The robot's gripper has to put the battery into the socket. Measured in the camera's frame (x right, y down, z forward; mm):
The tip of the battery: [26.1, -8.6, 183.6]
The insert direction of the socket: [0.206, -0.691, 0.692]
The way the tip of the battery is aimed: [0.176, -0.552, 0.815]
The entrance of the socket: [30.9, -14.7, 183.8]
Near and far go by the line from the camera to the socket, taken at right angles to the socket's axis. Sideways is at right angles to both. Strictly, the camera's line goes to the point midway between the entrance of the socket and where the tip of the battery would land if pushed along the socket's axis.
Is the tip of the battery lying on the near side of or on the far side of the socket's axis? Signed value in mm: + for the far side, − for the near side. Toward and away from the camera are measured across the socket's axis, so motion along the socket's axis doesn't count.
4

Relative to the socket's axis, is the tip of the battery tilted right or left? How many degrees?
1.5 degrees left

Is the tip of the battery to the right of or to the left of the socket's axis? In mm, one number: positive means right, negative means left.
-4

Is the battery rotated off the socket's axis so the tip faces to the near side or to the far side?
far side
